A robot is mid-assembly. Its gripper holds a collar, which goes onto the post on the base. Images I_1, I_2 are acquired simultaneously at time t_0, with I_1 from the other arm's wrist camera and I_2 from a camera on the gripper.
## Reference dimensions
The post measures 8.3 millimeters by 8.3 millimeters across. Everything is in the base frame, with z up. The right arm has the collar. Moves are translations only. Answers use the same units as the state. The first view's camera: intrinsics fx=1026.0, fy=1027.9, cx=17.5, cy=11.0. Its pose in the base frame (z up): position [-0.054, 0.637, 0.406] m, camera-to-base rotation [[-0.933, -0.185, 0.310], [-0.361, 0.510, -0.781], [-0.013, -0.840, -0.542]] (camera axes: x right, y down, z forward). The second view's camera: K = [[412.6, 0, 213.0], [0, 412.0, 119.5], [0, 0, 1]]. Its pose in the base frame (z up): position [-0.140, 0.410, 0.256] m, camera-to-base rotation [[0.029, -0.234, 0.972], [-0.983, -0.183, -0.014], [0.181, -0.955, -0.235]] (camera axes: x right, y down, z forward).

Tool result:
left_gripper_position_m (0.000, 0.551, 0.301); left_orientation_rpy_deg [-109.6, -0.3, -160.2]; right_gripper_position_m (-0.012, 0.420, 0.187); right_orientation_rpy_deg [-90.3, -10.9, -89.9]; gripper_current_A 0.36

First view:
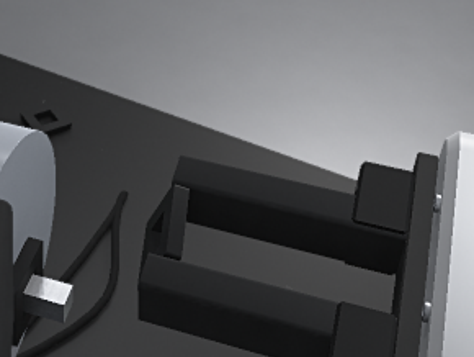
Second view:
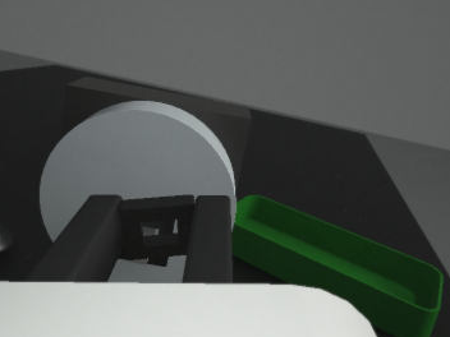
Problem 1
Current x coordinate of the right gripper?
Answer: -0.012
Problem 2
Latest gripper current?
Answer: 0.36 A
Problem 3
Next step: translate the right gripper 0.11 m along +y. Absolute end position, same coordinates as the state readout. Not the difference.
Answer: (-0.012, 0.530, 0.187)
